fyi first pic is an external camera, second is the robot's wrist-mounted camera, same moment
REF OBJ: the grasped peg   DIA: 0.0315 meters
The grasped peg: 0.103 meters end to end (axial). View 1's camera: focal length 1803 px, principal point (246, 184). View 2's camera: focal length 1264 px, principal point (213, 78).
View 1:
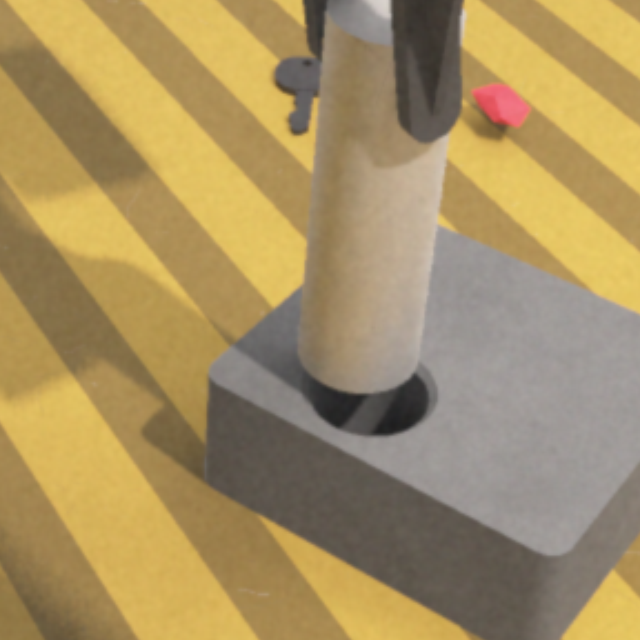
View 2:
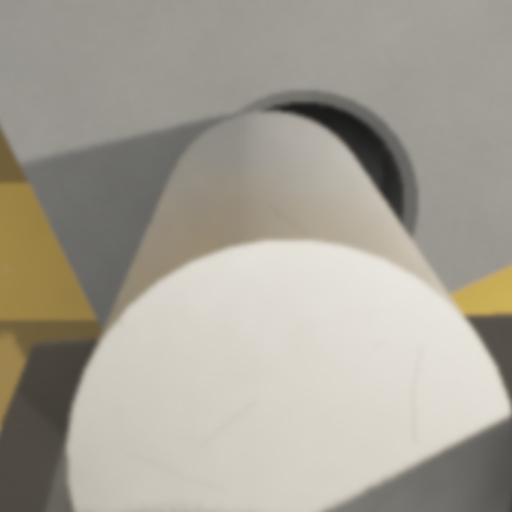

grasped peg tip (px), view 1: (358, 351)
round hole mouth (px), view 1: (369, 388)
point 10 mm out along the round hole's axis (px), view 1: (372, 359)
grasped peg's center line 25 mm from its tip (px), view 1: (366, 277)
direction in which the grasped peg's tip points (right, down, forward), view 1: [-0.05, 0.81, 0.59]
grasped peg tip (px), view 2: (267, 214)
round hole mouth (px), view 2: (304, 202)
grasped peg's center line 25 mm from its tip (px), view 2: (270, 246)
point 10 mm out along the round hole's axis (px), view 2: (307, 213)
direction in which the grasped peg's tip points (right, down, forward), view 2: [0.03, -0.06, 1.00]
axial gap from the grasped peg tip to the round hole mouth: 0.0082 m
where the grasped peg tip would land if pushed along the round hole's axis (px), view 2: (266, 205)
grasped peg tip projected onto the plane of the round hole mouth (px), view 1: (355, 375)
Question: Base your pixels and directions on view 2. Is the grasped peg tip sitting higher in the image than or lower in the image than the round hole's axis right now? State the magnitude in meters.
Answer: lower, 0.0006 m
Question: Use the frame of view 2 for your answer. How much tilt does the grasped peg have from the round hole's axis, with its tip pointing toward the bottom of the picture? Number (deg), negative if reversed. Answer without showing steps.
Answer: 0
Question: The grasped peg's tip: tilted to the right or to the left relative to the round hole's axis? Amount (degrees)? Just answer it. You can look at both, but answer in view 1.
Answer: 0°
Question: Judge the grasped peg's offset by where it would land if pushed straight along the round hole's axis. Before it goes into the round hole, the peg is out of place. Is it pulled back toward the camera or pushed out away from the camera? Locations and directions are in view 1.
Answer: Pushed out
